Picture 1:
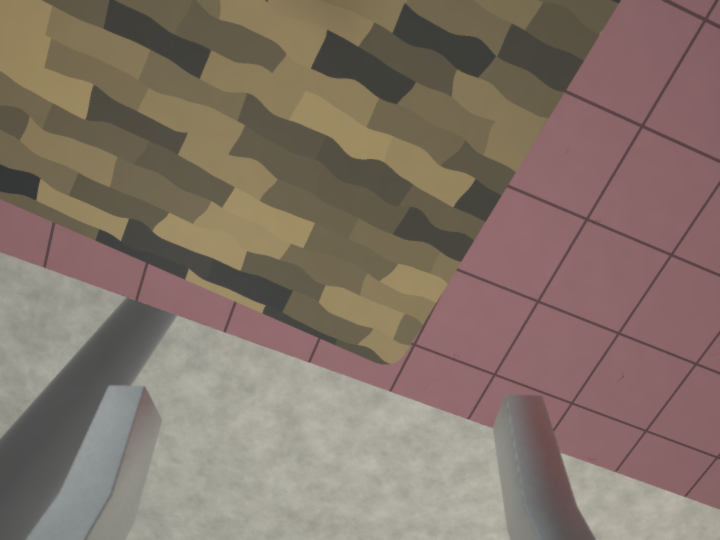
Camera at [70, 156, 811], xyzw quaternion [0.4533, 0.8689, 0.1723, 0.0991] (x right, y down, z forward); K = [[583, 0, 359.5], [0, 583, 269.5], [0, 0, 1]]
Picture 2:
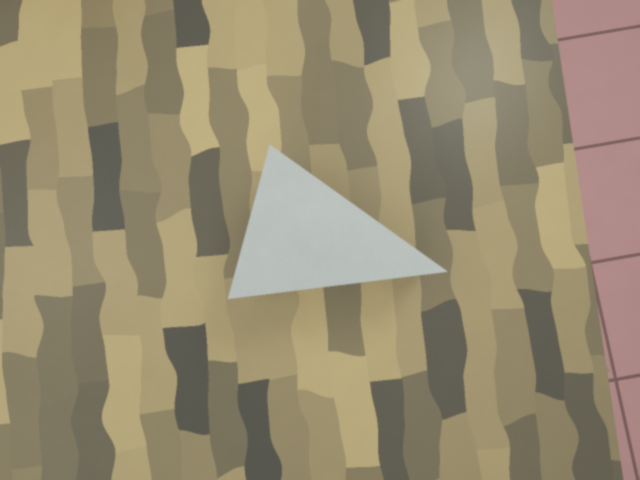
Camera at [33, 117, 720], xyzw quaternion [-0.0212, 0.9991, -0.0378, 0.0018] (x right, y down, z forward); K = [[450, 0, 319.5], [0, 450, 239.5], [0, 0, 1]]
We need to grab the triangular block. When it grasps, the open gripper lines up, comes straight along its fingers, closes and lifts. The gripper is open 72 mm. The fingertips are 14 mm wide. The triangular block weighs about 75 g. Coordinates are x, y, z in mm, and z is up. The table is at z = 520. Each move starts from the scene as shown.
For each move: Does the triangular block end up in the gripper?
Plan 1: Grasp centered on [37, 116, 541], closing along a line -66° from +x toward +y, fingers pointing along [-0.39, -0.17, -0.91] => No
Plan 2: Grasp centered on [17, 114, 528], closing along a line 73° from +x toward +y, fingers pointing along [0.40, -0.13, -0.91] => Yes
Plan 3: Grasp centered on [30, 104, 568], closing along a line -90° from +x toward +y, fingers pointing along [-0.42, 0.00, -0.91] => No
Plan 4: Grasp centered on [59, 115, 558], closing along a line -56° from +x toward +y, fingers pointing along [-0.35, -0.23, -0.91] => No
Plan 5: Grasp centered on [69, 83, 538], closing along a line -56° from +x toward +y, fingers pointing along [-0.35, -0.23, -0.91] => No
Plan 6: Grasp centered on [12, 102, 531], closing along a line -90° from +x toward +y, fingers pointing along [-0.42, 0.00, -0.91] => Yes
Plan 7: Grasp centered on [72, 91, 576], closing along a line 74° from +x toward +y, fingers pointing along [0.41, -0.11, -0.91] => No
